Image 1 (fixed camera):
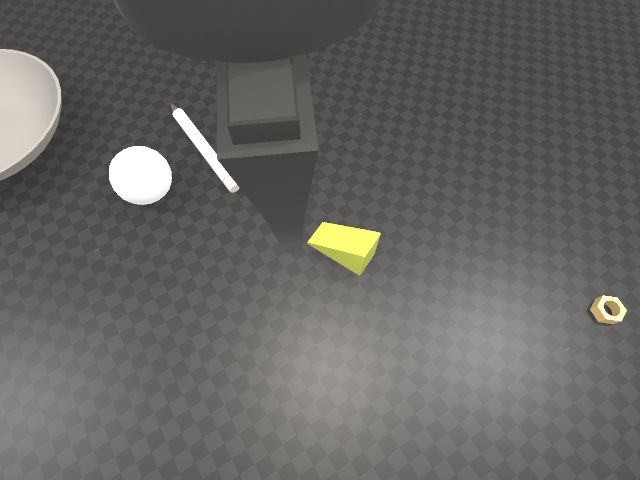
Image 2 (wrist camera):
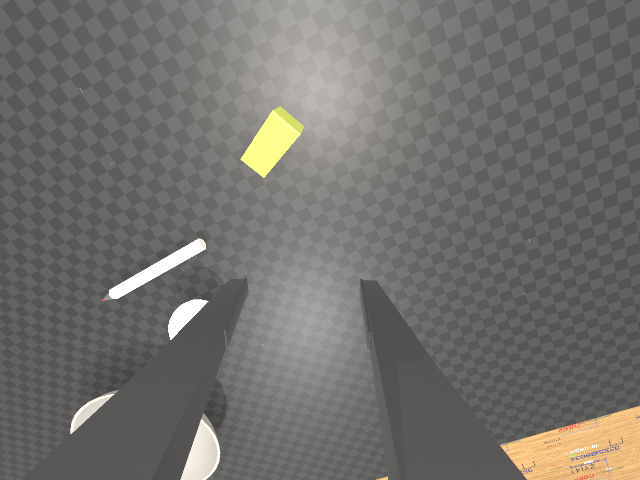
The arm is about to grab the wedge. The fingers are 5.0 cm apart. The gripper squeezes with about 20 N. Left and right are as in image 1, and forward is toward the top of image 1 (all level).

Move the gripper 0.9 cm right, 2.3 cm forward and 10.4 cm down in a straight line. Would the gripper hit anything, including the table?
No.
